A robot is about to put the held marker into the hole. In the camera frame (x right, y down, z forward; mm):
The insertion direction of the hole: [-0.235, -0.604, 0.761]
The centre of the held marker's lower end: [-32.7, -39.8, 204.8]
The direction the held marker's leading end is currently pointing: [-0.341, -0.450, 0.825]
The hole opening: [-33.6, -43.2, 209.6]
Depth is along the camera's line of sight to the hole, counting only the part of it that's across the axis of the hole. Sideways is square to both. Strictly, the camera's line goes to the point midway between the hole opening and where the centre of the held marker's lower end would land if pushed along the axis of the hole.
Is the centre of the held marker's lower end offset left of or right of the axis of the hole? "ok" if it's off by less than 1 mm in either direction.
ok
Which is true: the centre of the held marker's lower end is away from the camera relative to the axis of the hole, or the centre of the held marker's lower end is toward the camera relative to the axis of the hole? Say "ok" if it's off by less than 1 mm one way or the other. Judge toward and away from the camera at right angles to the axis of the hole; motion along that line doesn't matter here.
ok
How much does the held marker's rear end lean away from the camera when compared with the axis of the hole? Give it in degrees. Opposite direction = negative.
-8
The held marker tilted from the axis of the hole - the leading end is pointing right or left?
Left
